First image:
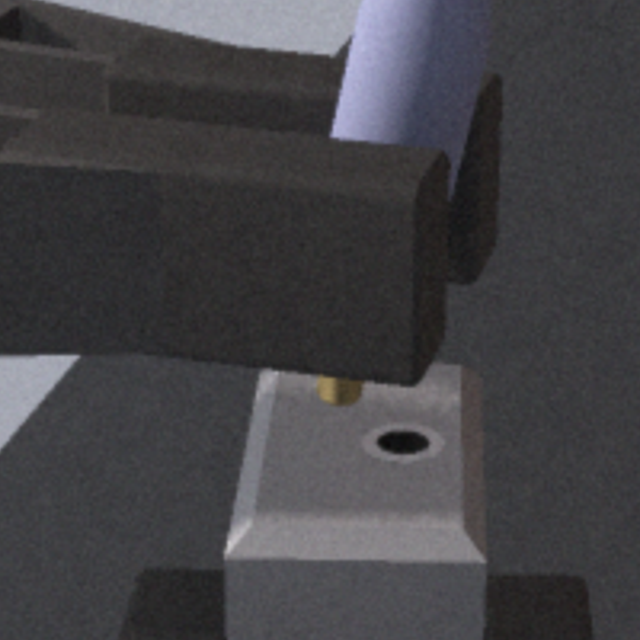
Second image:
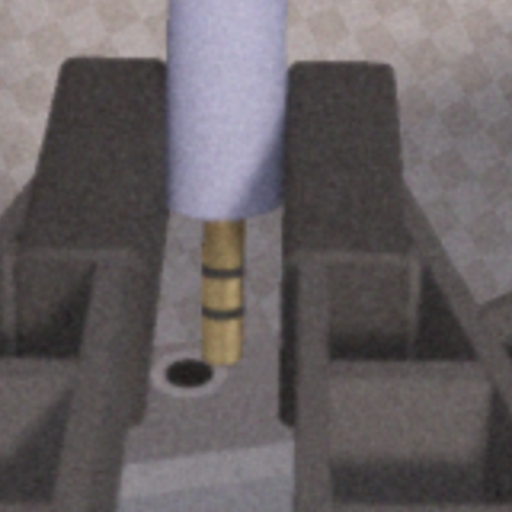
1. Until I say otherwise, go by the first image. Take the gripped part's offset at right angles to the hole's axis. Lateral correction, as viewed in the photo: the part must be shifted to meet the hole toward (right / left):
Right

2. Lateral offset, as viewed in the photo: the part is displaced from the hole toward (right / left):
Left

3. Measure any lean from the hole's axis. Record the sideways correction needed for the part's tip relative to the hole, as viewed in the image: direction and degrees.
Right, 11°

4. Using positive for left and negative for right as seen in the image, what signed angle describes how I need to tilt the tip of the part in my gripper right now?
-11°

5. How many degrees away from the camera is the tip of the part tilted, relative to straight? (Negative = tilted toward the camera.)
3°

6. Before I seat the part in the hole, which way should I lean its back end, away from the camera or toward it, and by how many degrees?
Away from the camera, by 3 degrees.

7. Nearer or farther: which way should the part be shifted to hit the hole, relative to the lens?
Farther
